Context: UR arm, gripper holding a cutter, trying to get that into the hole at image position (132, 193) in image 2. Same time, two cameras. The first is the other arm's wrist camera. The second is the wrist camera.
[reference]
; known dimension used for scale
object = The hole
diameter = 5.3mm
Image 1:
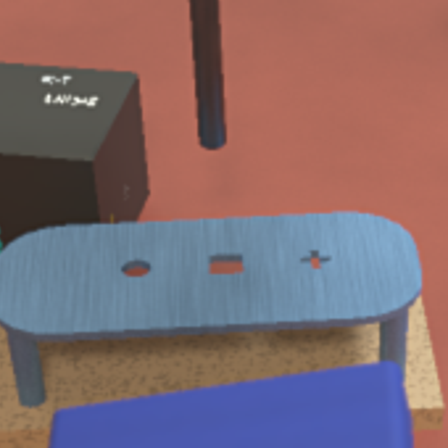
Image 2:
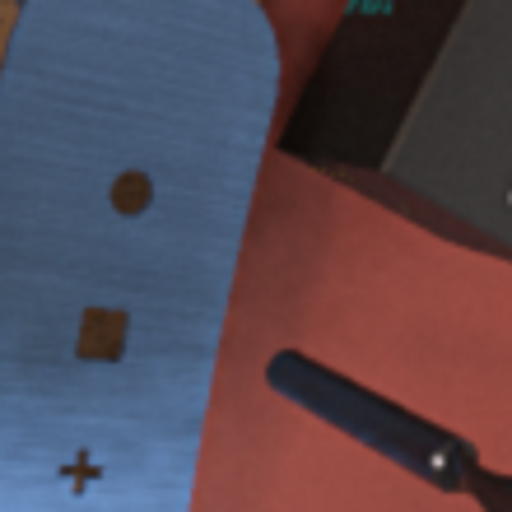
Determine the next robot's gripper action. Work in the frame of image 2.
Move the cutter 9.8 mm toward the top of the picture and 19.3 mm to the near side. Then slide it straight in.
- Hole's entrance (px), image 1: (136, 268)
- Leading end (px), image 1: (212, 144)
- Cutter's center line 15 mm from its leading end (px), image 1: (208, 67)
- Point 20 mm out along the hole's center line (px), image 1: (125, 170)
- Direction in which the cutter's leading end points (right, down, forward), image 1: [0.02, 0.73, 0.68]
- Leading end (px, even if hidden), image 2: (284, 370)
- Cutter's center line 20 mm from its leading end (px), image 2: (379, 423)
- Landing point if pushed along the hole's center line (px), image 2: (229, 338)
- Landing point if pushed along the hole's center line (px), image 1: (217, 214)
